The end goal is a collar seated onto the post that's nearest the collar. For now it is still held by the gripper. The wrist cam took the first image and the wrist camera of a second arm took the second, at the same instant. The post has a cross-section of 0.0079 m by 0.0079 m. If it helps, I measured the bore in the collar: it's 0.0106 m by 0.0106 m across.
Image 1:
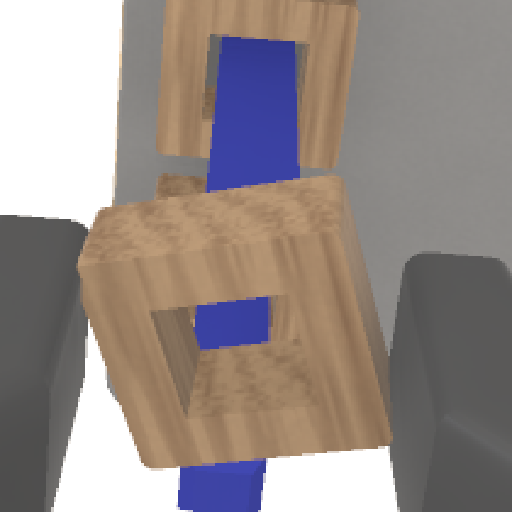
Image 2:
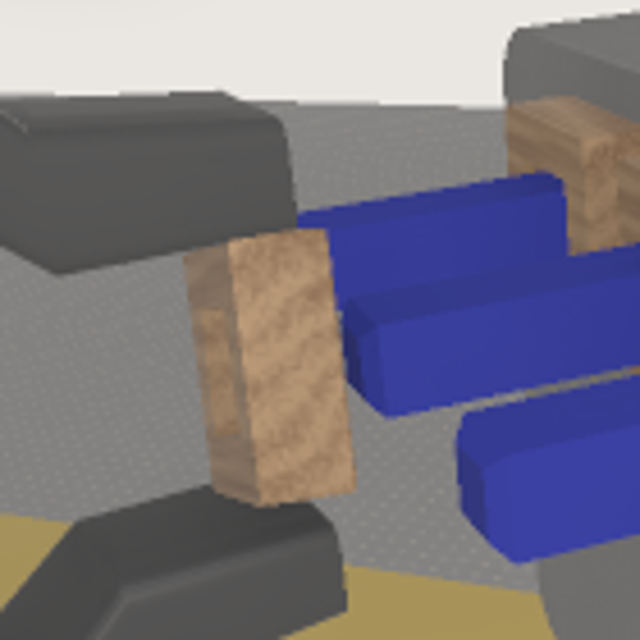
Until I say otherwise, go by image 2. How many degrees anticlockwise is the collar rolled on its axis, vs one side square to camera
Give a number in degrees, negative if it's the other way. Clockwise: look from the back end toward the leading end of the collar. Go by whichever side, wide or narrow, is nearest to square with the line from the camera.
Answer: -1
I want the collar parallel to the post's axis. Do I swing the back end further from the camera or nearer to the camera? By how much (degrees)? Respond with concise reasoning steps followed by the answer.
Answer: If it were straight, the collar would be seen about 78° from end-on
It's seen about 77° from end-on
Its back end leans 78 - 77 = 1° nearer to the camera, so its leading end points further from the camera
Final answer: Further, 1 deg
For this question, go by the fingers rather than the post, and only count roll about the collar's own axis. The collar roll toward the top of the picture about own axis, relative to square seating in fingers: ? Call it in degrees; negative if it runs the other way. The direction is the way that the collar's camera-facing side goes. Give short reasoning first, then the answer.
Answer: Across its leading end, its midline runs from (296, 237) to (327, 485)
Square in the fingers, that would run from (307, 241) to (316, 476)
So it's rolled about 19° toward the top of the picture
Final answer: +19
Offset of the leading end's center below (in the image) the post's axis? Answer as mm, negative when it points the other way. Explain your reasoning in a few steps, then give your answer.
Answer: Leading end at (312, 362), post at (352, 360)
Gap along the axis ≈ 2.9 mm
Pushed straight on, it lands at (346, 355)
Its miss has a component of 6.0 px toward the top of the picture
Scale that way ≈ 12.38 px/mm
Offset = 6.0 / 12.38 = 0.5 mm
Final answer: -0.5
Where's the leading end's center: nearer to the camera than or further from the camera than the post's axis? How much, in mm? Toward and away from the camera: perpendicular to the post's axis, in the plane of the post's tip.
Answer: Further, 1.5 mm
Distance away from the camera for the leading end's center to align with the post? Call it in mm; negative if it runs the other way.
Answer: -1.5
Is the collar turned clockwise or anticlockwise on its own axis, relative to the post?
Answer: Anticlockwise
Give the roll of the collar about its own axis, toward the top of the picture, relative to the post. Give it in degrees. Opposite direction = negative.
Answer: +19
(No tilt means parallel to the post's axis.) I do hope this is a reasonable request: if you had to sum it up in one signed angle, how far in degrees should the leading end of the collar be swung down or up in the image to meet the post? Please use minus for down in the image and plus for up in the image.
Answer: +5°
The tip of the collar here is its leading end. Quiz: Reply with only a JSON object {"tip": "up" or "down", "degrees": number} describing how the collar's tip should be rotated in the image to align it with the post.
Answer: {"tip": "up", "degrees": 5}
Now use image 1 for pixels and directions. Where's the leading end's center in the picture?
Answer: (246, 292)
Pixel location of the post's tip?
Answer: (248, 253)
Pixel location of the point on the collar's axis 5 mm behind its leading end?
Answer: (239, 335)
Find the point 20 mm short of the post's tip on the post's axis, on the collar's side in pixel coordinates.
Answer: (240, 446)
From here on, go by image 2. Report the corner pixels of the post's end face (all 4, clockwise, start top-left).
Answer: (339, 320), (357, 339), (365, 402), (346, 380)
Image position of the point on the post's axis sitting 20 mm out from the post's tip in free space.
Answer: (102, 411)
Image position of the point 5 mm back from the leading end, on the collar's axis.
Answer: (251, 369)
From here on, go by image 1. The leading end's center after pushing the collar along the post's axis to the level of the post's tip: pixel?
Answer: (247, 268)
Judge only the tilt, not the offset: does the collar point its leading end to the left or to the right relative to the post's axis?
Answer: Right
